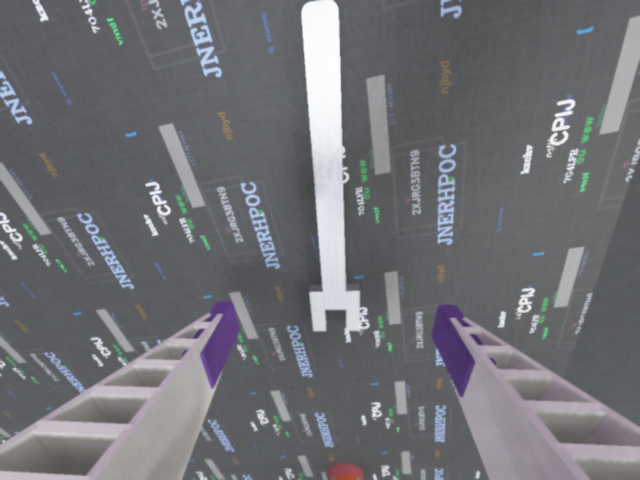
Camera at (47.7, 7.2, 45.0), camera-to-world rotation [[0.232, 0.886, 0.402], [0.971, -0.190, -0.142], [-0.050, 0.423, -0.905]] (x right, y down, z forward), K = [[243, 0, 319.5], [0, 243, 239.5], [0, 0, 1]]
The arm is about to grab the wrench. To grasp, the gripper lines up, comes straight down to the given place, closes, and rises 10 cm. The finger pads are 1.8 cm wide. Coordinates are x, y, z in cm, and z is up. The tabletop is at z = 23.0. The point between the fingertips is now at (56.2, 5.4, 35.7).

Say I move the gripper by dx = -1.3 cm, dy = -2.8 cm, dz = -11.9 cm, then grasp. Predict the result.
It's held firmly, and lifts cleanly.
